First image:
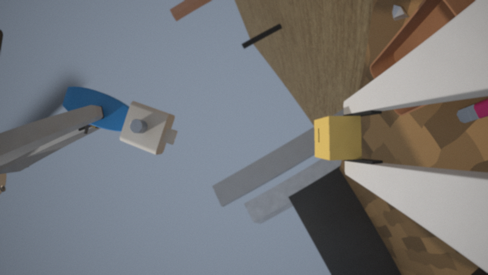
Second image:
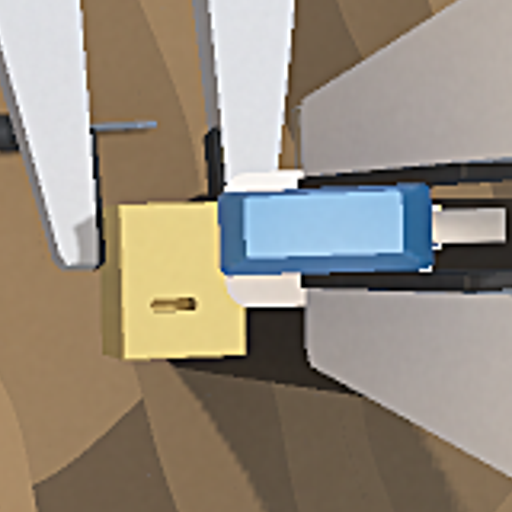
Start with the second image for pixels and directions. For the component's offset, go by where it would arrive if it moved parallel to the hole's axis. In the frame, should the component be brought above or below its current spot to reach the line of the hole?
Below

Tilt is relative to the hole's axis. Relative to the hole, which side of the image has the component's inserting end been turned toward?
Right
